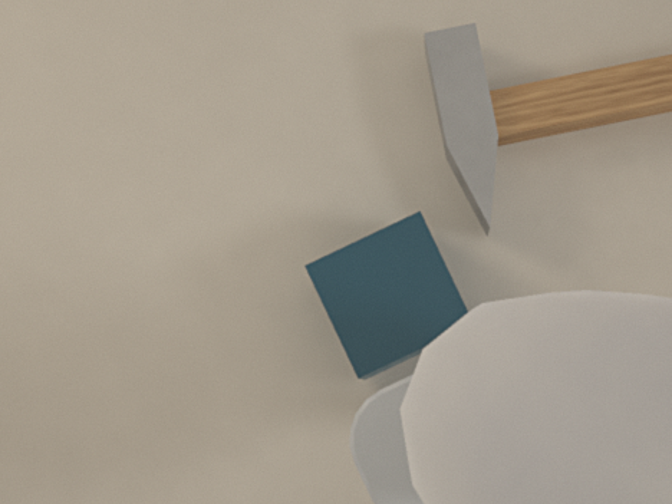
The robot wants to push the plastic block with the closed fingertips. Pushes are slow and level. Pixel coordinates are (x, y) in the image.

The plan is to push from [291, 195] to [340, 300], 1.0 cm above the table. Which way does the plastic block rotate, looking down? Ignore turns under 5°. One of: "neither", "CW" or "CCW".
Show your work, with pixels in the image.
In the image, it goes mostly down.
The center of mass is at [391, 299].
The push's line passes left of the center of mass.
Pushing down, left of the center of mass, turns it counterclockwise.
Answer: CCW
